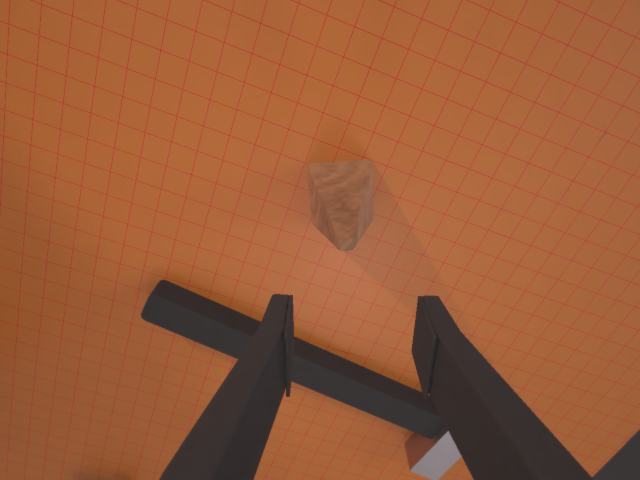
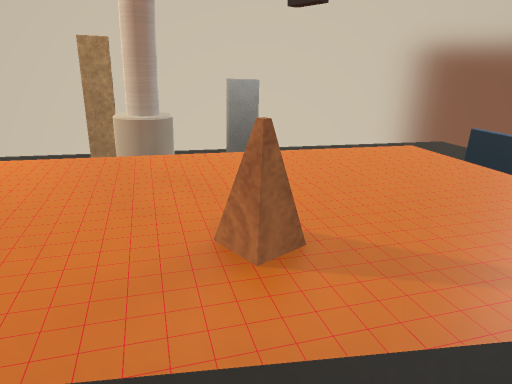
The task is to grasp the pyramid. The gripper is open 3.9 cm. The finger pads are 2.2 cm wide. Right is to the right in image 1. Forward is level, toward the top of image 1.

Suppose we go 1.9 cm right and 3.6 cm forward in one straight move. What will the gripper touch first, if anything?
Nothing
